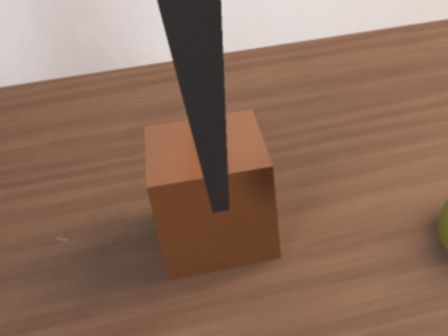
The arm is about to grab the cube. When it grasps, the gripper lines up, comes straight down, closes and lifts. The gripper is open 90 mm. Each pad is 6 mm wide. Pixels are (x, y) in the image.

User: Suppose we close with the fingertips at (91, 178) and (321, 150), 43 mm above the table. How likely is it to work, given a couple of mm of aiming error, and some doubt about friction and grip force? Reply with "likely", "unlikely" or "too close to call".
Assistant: likely
